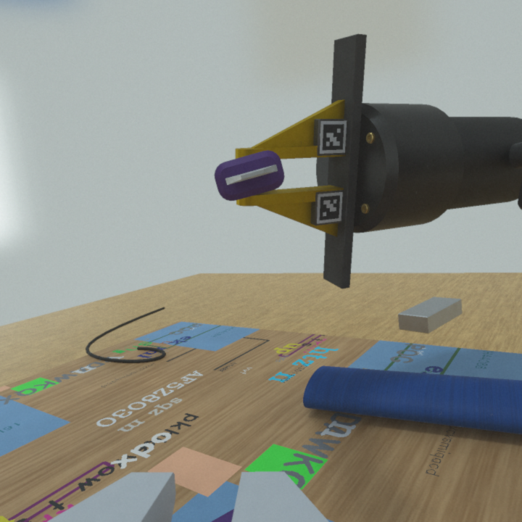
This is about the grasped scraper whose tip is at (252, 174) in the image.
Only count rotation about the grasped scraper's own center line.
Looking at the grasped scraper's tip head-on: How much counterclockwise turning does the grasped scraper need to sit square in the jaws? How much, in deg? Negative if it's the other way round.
-15
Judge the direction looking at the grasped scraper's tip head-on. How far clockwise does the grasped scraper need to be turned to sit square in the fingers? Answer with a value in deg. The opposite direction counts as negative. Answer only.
15
